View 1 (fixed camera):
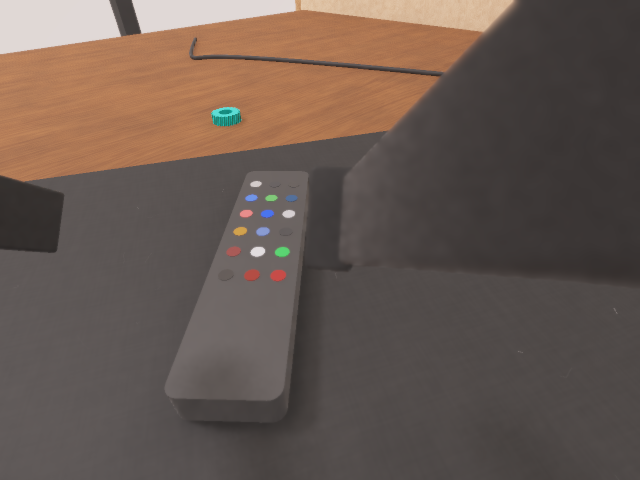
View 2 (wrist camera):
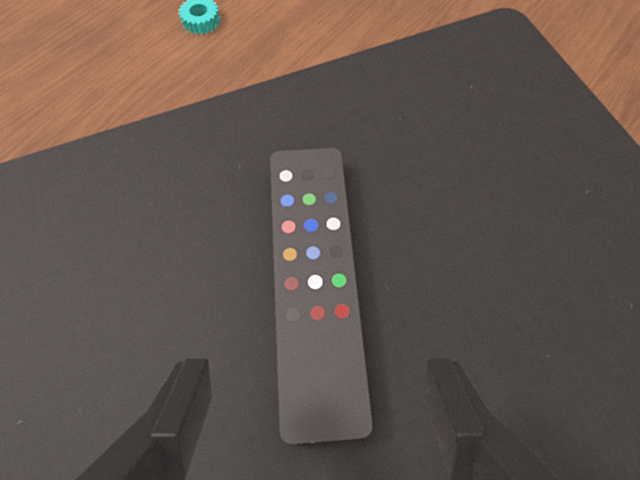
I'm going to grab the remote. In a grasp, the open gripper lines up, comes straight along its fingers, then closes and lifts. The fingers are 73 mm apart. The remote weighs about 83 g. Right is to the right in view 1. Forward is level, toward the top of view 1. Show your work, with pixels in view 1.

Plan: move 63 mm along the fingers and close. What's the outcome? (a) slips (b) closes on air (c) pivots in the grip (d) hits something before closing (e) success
Open fingertips: (174, 242) and (333, 252)
Their height above the table: 28 mm
Way in: clear.
Between the pads: nothing. They close 10 mm short of it.
Answer: b
